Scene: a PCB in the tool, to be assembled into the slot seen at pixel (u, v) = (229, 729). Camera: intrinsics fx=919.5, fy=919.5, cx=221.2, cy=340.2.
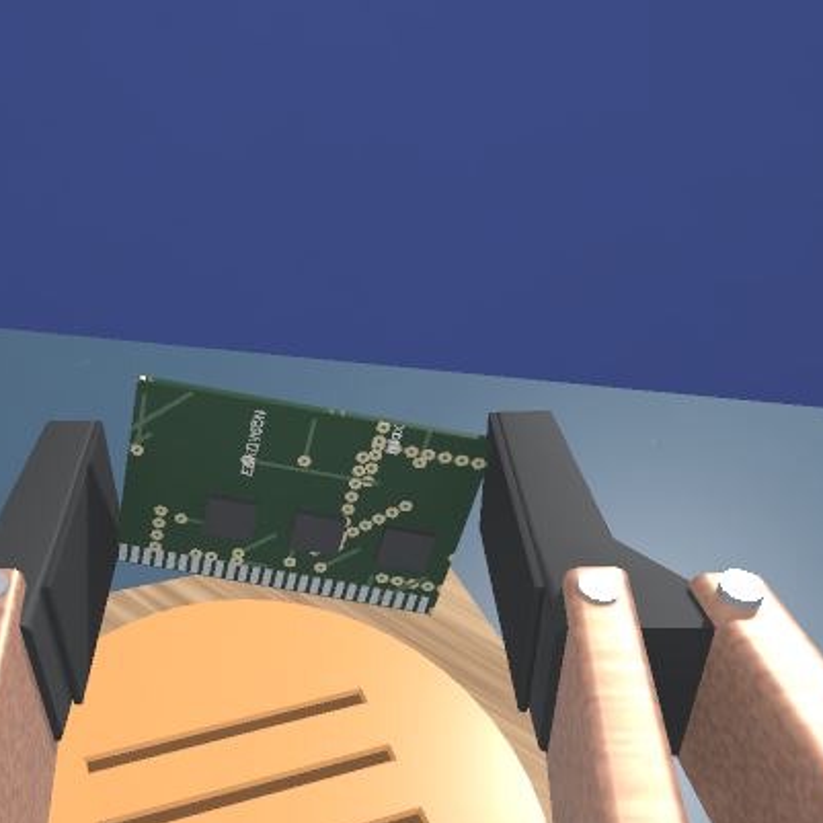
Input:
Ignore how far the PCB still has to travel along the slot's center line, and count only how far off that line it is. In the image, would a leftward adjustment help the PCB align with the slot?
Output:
Yes
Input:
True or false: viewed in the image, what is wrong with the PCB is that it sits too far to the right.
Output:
True
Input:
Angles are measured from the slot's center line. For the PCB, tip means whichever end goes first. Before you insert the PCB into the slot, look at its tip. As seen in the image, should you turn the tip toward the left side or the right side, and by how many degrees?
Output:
The right side, 7.8 degrees
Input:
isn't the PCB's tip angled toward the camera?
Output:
yes
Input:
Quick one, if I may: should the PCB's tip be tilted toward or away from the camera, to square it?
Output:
Away
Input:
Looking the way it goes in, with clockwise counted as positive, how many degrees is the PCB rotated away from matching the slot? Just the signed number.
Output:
+21.5
